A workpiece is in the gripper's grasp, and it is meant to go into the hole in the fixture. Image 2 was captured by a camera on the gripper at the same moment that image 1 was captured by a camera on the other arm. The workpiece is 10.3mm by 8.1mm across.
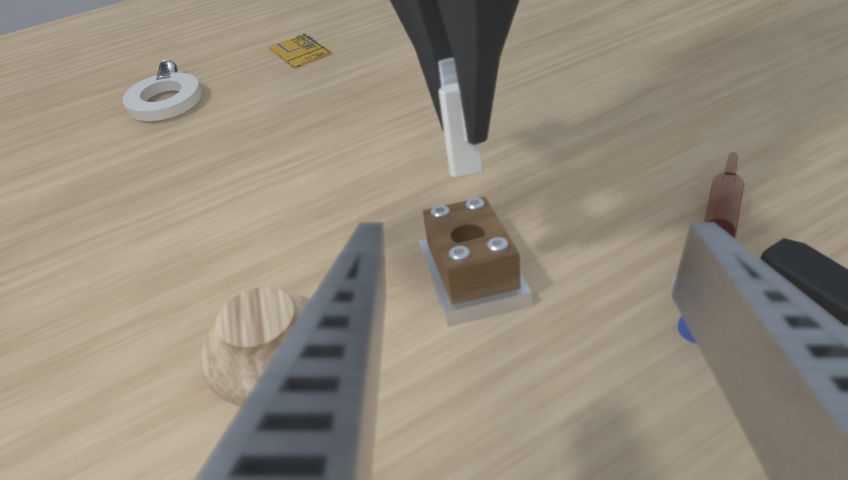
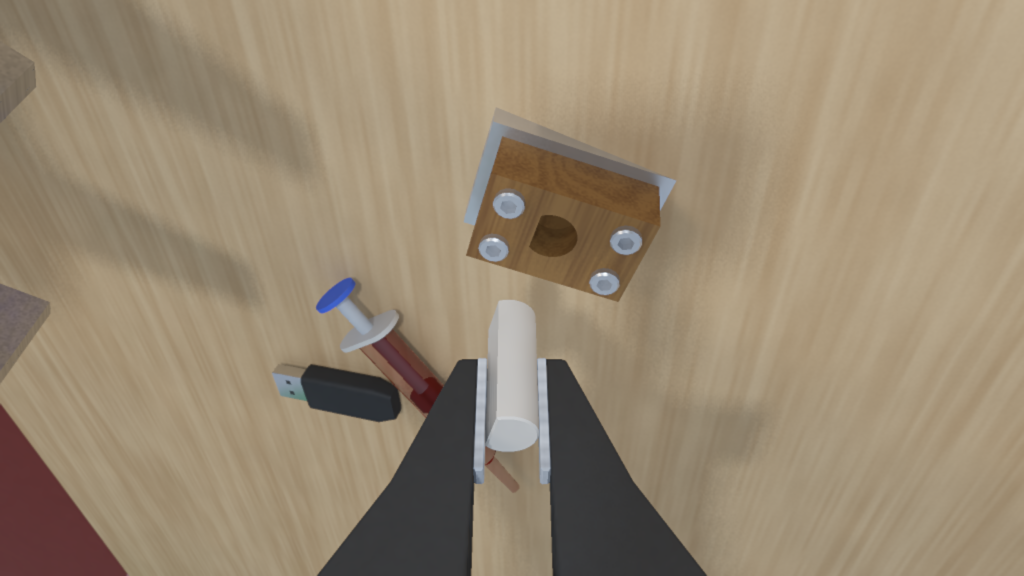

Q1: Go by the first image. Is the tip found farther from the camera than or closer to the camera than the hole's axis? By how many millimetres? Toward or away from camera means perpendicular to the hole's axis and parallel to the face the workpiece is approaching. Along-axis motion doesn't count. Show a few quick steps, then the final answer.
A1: The first image: tip at (466, 172), hole at (467, 234)
The second image: tip at (508, 317), hole at (550, 236)
Let g be the gap along the axis, d the offset away from the first image's camera, and s the offset to the right in the first image
s ≈ 1.4 mm
In the first image it looks 19.1 mm out along the axis: 0.82 g + 0.58 d = 19.1
In the second image it looks -5.5 mm across the axis (right is positive): 0.92 d - 0.4 s = -5.5
Solving: g = 27.1 mm, d = -5.4 mm
Answer: 5.4 mm closer
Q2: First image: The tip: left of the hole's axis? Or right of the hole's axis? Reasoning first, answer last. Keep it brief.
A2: Tip at (466, 172), hole at (467, 234)
Gap along the axis ≈ 27.2 mm
Pushed straight in, it lands at (472, 243)
Its miss has a component of 4.2 px right
Scale that way ≈ 2.98 px/mm
Offset = 4.2 / 2.98 = 1.4 mm
Answer: right
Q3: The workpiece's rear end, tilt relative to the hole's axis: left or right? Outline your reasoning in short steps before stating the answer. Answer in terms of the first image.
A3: Tip at (466, 172)
20 mm back along its center line: (458, 108)
If it were straight, that would be at (461, 112)
The difference has a component of 2.1 px left
At about 3.44 px/mm, that's 2.1 / 3.44 = 0.6 mm
Its rear end leans asin(0.6 / 20) = 2° that way, so its tip points right
Answer: left
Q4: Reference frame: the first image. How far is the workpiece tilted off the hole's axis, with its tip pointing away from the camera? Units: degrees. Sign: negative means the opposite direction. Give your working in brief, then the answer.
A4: If it were straight, the workpiece would be seen about 60° from end-on
It's seen about 69° from end-on
Its rear end leans 69 - 60 = 9° farther from the camera, so its tip points closer to the camera
Answer: -9
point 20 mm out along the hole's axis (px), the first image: (463, 183)
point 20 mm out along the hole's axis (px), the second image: (540, 299)
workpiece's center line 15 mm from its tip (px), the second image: (508, 380)
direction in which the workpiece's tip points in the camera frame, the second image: [0.00, -0.71, 0.70]
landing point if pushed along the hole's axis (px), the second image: (526, 229)
